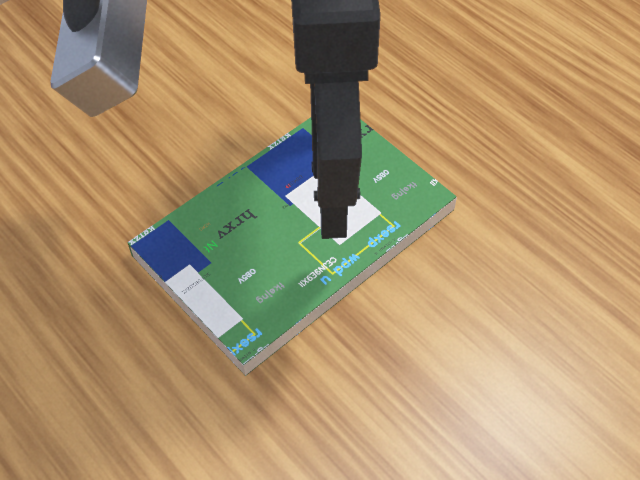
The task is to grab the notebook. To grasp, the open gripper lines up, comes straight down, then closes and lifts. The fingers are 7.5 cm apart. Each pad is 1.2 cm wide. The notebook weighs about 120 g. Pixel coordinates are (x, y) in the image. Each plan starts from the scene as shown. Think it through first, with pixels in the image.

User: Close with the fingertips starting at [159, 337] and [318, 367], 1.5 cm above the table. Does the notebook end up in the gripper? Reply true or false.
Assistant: Way in: clear.
Between the pads: nothing. They close 0.3 cm short of it.
Answer: false

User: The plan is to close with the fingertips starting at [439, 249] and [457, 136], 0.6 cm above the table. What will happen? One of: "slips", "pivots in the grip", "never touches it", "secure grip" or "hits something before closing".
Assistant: Way in: clear.
The fingers overlap it by 0.6 cm from their tips.
They meet a corner or a slope.
That's too steep for friction to hold.
Answer: slips
